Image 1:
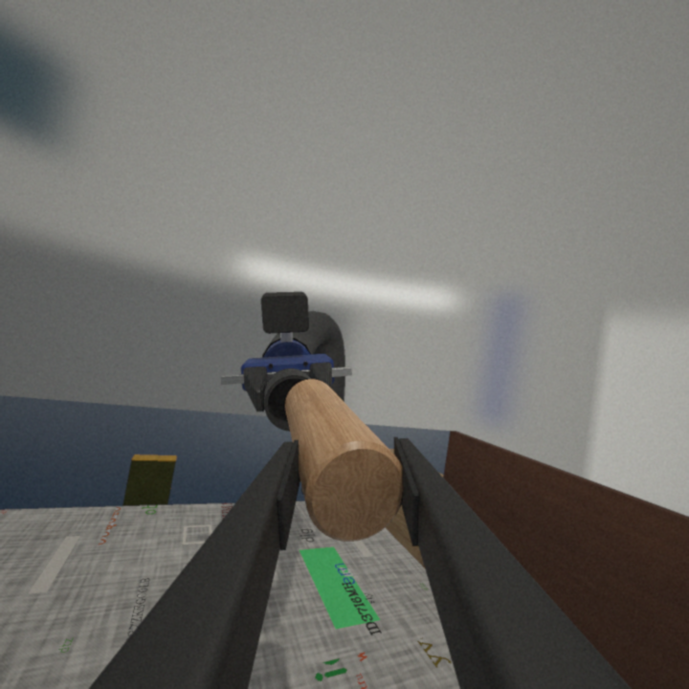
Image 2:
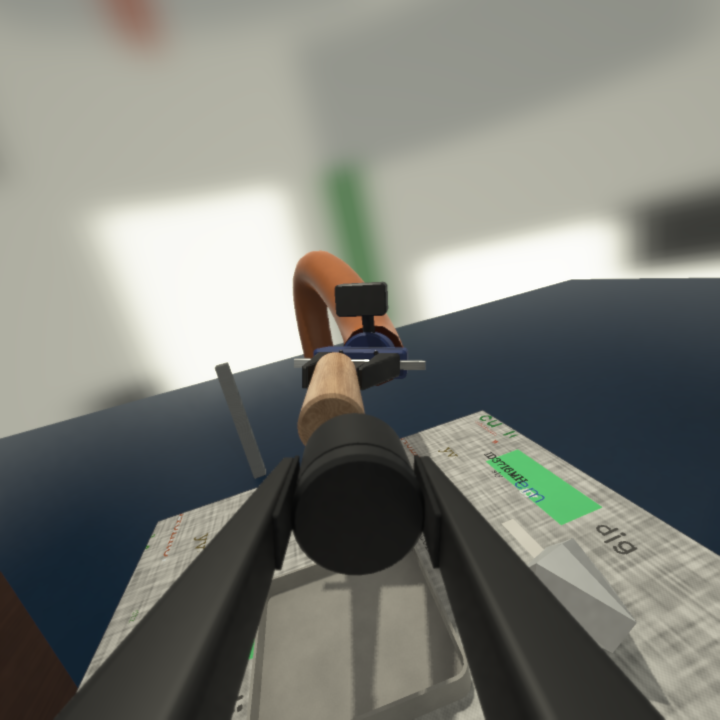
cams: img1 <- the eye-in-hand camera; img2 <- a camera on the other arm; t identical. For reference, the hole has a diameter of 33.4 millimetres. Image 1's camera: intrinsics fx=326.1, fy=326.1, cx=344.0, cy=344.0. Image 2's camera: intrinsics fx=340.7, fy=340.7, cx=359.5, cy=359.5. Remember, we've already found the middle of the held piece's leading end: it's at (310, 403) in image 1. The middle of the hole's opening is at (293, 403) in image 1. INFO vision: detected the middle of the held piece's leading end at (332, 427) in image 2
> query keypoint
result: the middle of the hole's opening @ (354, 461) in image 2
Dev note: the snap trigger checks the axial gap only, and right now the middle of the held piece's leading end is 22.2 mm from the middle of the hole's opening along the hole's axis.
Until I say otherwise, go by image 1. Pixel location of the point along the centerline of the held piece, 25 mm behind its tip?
(316, 415)
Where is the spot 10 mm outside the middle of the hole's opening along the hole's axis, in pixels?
(295, 407)
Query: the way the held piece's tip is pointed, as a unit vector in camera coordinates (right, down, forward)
[-0.23, -0.07, 0.97]
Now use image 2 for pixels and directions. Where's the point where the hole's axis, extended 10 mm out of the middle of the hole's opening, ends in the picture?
(352, 449)
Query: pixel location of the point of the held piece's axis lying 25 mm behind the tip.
(333, 408)
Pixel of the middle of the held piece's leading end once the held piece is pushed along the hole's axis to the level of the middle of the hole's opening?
(331, 451)
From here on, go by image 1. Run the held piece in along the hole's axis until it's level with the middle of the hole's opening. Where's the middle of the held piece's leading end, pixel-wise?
(305, 395)
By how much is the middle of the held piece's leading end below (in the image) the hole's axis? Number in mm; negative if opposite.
-4.8
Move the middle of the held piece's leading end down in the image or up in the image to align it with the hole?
down
